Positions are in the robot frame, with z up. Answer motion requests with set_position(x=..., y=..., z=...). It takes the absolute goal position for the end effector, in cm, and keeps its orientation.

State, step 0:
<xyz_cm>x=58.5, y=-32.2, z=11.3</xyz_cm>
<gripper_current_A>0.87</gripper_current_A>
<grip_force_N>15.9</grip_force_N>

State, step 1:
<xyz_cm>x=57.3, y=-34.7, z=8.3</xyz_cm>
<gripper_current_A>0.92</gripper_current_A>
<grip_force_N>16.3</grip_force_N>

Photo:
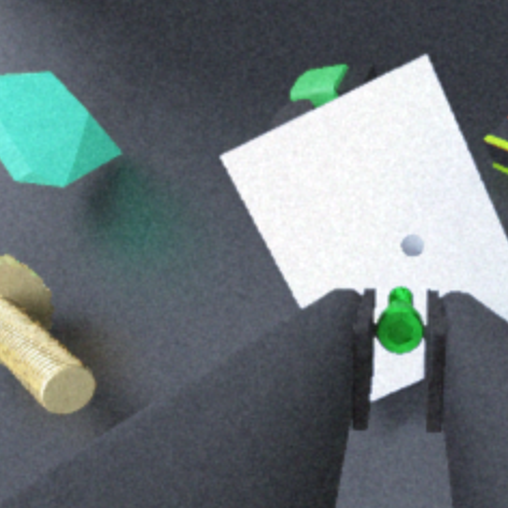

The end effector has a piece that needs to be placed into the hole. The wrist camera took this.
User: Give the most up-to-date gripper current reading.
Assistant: 0.92 A
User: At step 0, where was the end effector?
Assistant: x=58.5, y=-32.2, z=11.3
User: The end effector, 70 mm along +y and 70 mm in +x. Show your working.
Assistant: Now at x=57.3, y=-34.7, z=8.3
Move by x=7.0, y=7.0, z=0.0
x: 57.3 + 7.0 = 64.3
y: -34.7 + 7.0 = -27.7
z: 8.3 + 0.0 = 8.3
Answer: set_position(x=64.3, y=-27.7, z=8.3)
